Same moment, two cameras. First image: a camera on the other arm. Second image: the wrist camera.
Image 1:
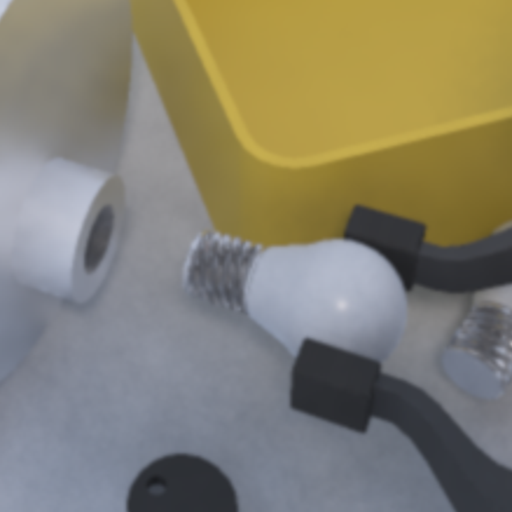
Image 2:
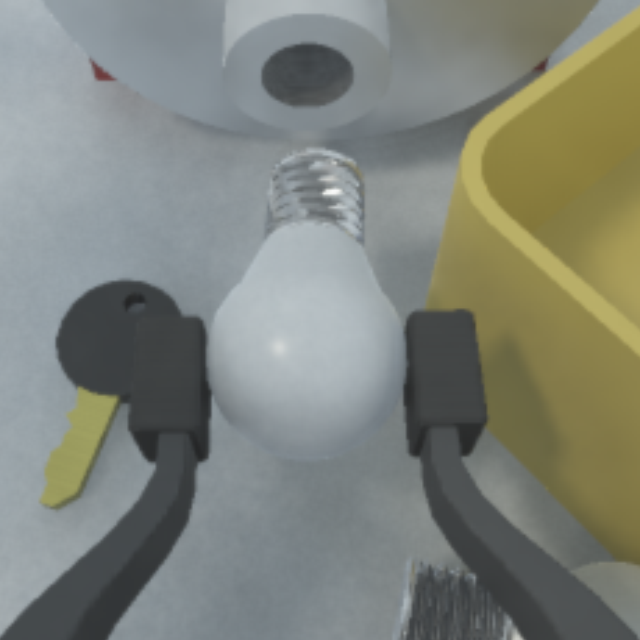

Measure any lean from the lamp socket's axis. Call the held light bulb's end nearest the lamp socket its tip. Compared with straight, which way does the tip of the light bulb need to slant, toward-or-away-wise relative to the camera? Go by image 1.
Toward the camera

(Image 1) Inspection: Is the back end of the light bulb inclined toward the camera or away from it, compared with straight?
The back end is inclined 7° toward the camera.

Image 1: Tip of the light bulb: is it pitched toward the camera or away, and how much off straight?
Away, 7°

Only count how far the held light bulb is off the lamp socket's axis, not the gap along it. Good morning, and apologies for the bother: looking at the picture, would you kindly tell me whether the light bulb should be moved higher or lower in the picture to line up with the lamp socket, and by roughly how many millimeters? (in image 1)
Lower, by 2 mm

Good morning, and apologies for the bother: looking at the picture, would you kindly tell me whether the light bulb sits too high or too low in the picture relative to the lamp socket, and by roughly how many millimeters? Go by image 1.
Too high, by 2 mm
